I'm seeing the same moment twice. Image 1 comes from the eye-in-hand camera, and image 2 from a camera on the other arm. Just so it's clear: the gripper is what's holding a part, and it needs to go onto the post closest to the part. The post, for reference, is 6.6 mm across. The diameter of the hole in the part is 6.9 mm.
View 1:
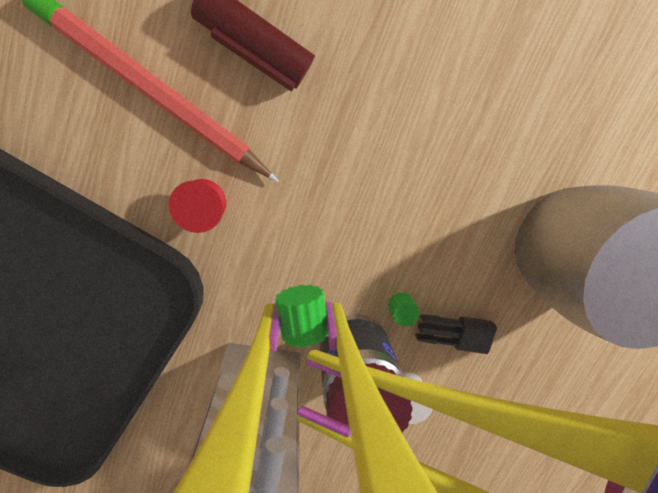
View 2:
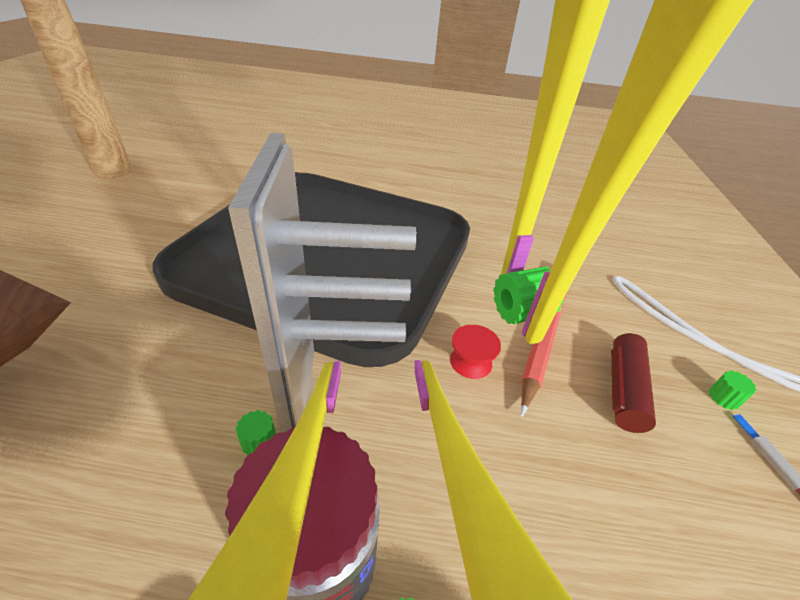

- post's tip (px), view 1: (279, 403)
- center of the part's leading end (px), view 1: (305, 334)
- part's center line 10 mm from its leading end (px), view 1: (301, 308)
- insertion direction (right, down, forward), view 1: [-0.20, 0.94, 0.28]
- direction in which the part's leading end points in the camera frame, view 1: [0.12, 0.94, 0.31]
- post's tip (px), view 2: (409, 290)
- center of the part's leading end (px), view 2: (506, 299)
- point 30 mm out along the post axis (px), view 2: (502, 293)
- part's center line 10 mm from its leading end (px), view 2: (533, 293)
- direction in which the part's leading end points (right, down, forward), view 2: [-0.94, 0.18, -0.29]
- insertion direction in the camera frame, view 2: [-1.00, -0.04, -0.07]
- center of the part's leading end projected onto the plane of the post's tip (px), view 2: (410, 295)
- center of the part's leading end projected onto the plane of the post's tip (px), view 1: (290, 407)
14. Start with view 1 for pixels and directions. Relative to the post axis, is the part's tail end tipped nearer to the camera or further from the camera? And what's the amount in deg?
2° nearer
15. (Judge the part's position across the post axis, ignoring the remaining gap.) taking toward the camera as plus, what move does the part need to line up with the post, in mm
-0.9 mm
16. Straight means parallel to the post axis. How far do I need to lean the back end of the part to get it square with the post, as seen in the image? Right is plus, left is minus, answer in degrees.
18°
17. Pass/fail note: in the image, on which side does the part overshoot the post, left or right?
Right
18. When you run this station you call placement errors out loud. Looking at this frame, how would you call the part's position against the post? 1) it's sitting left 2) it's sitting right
2
